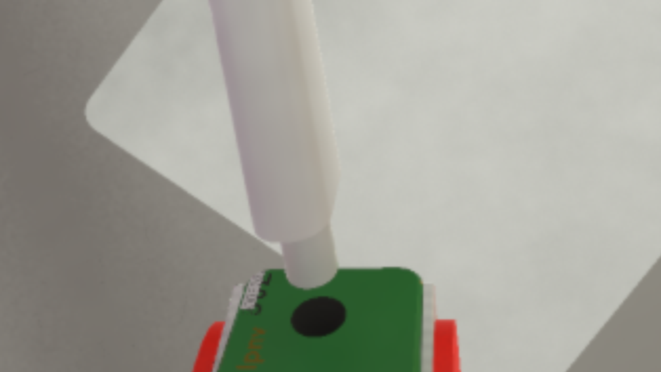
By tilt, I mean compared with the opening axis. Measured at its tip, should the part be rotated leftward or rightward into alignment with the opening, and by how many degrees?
Leftward, 3.4°
